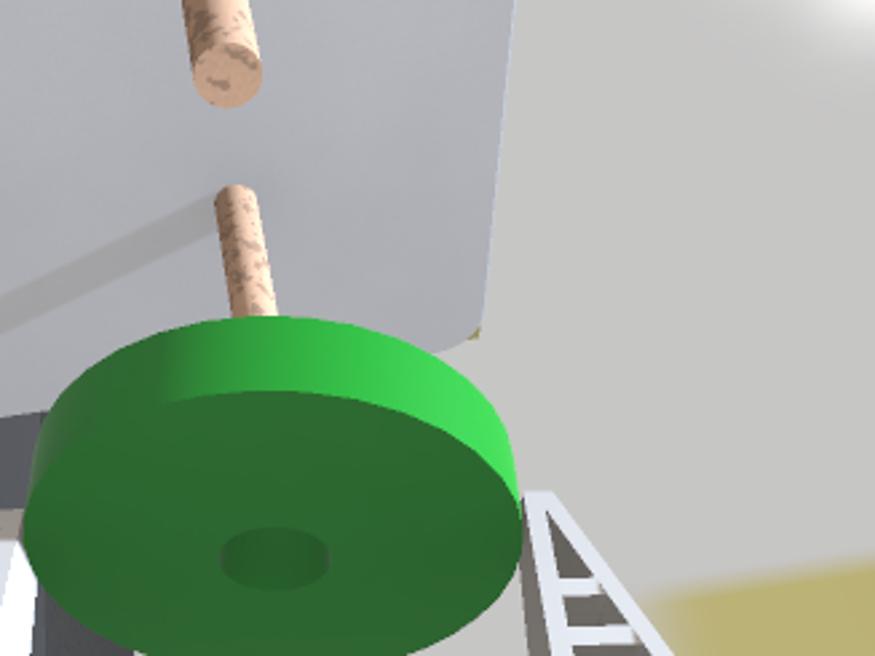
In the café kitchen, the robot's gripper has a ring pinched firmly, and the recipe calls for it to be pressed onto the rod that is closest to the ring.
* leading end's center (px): (275, 489)
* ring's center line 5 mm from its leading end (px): (275, 535)
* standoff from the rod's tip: 63.5 mm
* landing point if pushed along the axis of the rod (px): (207, 75)
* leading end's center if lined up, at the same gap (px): (302, 488)
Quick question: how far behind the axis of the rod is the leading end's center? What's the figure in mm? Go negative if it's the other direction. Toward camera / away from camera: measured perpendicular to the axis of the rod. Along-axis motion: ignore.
-0.5
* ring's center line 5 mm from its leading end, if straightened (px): (283, 534)
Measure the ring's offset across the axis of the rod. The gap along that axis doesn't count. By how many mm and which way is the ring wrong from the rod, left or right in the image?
2.4 mm left
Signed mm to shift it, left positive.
-2.4 mm
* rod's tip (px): (228, 76)
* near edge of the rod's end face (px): (222, 43)
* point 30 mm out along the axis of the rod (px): (258, 242)
